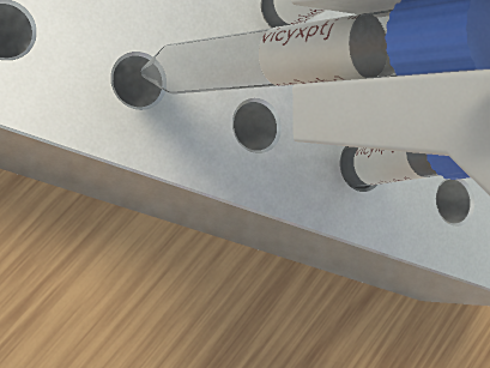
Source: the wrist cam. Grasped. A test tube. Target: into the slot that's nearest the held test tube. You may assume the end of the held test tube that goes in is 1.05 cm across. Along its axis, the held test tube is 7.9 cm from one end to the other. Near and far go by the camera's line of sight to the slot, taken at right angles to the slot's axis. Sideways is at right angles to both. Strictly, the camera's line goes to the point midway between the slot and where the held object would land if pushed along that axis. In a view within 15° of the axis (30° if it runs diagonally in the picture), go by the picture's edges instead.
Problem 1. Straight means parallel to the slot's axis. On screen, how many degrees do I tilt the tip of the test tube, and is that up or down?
15°, down
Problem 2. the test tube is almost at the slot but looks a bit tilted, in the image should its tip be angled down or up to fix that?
its tip should be angled down.
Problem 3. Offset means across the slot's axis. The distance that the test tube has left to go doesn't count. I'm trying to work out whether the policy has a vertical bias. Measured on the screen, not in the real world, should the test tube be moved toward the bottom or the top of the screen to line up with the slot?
Bottom
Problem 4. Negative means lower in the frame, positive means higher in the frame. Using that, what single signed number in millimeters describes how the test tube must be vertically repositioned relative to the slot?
-0.8 mm
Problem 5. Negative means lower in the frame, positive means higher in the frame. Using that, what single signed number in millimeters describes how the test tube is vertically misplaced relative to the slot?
+0.8 mm
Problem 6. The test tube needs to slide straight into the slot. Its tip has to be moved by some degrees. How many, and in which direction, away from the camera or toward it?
11 degrees, away from the camera.
